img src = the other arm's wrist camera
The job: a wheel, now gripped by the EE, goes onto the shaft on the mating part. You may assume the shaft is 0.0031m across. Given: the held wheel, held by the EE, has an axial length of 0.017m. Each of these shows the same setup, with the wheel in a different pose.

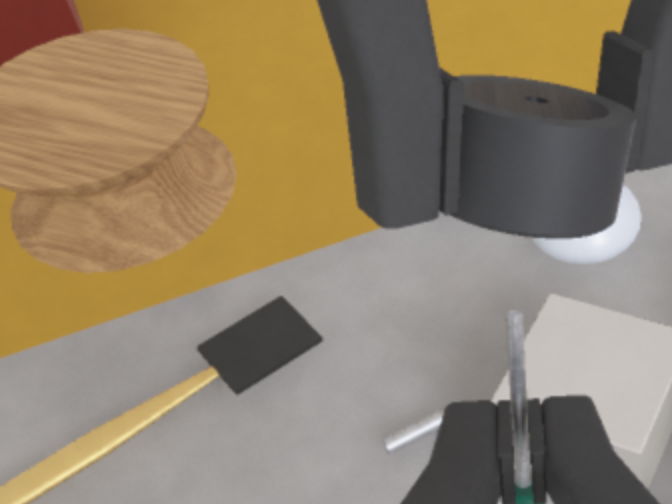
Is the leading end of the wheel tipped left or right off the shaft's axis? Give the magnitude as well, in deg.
11° left

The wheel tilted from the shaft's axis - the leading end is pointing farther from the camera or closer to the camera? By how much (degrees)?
8° closer

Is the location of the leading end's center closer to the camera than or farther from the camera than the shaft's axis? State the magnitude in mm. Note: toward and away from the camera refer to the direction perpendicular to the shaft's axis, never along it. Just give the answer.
2.3 mm closer
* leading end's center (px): [520, 206]

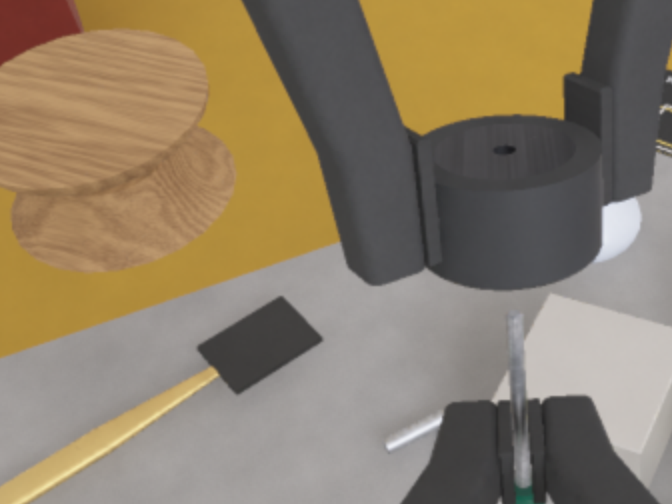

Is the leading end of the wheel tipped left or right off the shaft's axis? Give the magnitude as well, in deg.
0°

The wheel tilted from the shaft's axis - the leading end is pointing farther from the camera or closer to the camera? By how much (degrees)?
0°

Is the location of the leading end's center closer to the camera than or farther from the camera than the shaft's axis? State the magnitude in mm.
0.0 mm
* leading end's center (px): [509, 247]

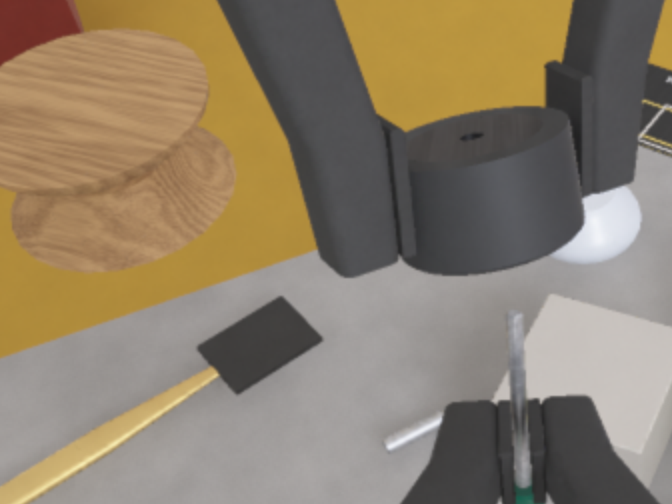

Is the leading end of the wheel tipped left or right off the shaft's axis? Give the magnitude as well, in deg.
8° right

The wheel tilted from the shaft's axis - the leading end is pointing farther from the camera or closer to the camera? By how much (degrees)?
6° closer

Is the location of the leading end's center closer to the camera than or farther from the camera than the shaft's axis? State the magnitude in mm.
1.7 mm closer
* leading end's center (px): [493, 237]

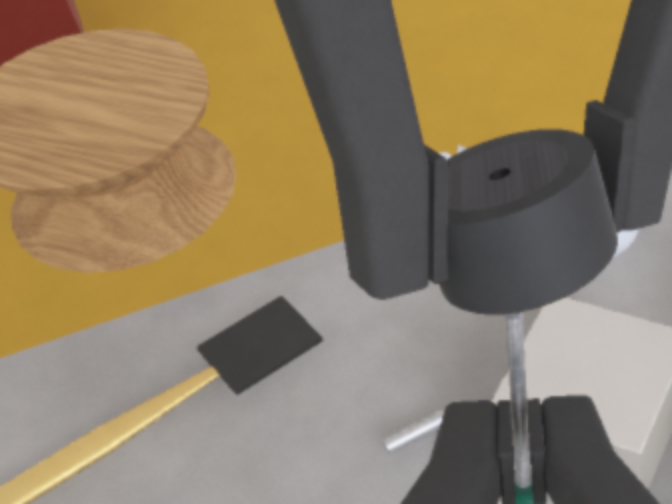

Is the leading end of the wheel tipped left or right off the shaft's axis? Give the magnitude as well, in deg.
14° right

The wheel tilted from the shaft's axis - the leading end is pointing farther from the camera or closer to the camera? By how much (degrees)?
0°

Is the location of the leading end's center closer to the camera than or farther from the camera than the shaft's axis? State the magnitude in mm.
0.3 mm closer
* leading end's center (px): [529, 264]

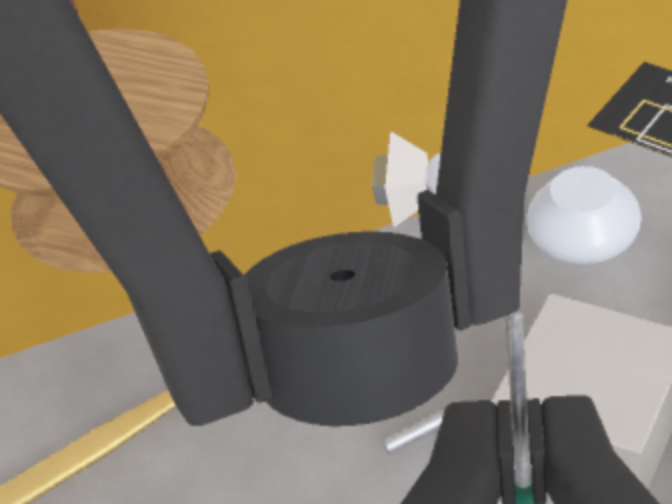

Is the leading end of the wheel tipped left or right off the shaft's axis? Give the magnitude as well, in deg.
1° right

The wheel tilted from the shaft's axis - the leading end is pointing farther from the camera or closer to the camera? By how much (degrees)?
2° closer

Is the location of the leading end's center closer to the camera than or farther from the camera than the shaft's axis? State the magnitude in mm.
17.6 mm closer
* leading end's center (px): [360, 372]

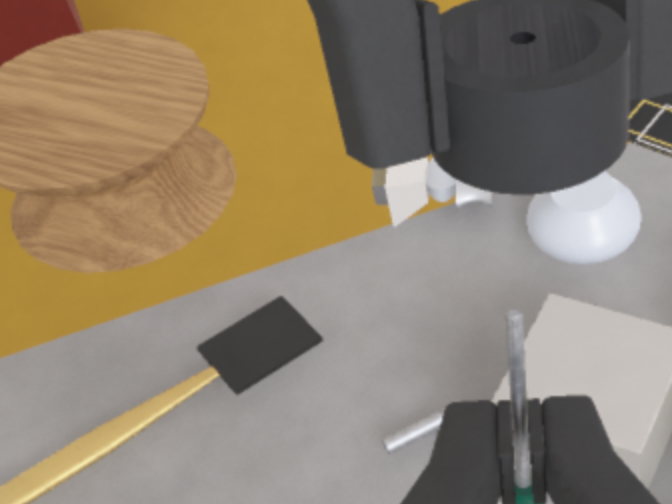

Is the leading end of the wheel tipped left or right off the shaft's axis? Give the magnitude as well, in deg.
1° right

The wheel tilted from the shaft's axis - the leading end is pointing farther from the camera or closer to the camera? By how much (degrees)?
10° farther

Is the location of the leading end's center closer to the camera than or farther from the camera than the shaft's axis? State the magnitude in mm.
1.0 mm closer
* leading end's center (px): [529, 140]

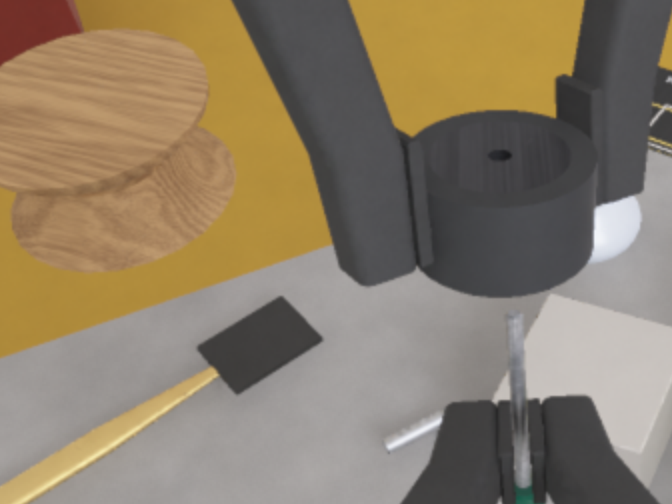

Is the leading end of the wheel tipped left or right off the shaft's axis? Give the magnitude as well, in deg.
2° left

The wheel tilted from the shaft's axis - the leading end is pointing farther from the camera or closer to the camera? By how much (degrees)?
7° farther

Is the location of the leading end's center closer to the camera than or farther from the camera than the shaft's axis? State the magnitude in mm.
1.8 mm farther
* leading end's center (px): [501, 246]

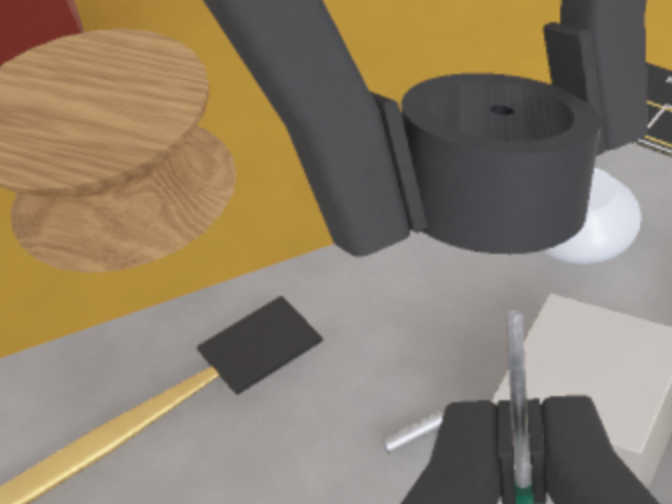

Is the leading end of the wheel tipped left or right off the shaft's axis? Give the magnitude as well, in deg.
8° left

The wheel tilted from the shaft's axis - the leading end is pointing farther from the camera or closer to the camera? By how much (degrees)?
2° farther

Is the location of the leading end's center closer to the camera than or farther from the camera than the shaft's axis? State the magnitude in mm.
0.8 mm farther
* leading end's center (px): [492, 209]
